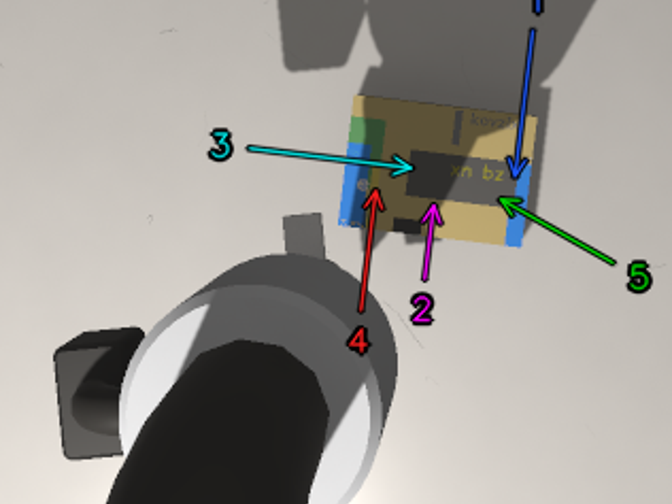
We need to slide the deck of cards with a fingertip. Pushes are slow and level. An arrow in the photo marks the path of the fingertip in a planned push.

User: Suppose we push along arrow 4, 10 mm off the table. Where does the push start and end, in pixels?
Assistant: From (361, 310) to (375, 191)

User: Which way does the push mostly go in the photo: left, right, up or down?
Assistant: up

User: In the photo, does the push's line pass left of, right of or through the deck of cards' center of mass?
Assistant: Left of it

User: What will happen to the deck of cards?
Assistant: It slides, and turns clockwise by about 20° (seen from above).
